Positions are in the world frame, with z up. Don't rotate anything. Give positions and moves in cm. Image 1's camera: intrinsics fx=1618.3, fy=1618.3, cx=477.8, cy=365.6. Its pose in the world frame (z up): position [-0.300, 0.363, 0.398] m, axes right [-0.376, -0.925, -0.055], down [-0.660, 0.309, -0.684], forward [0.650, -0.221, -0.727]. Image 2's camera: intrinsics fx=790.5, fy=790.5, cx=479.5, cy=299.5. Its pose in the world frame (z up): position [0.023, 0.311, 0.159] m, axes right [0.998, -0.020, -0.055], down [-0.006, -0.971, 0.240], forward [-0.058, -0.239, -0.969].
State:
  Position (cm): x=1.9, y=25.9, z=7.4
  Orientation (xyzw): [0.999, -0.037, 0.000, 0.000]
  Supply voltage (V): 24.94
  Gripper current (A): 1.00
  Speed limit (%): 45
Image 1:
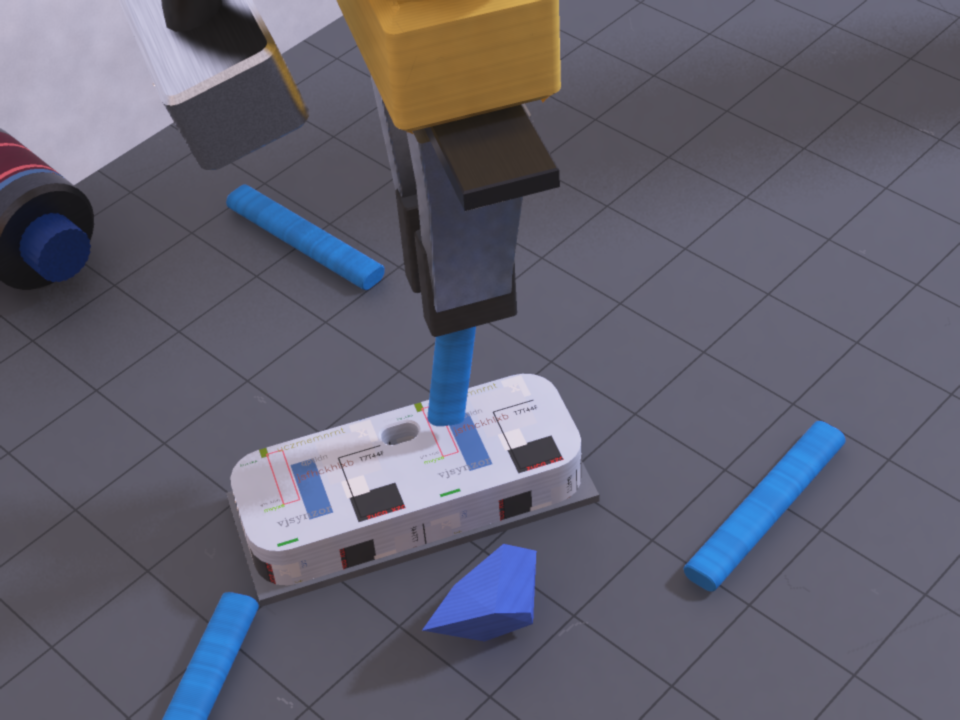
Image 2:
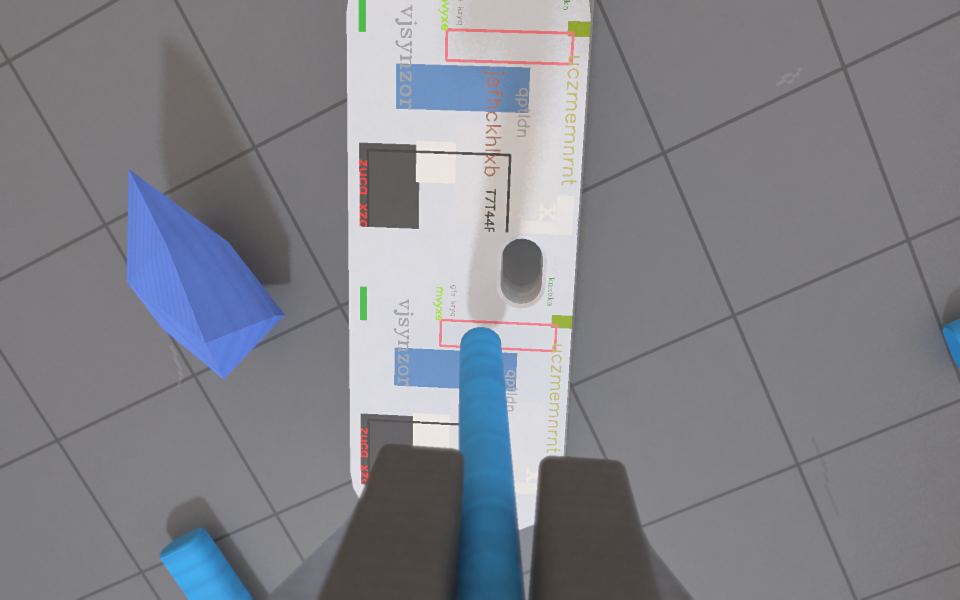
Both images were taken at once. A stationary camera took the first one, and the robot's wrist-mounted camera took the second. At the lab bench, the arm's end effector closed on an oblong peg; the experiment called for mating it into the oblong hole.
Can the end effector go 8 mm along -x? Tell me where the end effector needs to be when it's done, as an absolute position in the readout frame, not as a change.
x=1.1, y=25.9, z=7.4

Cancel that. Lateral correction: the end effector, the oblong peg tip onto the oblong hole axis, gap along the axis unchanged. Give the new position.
x=2.6, y=27.2, z=7.4
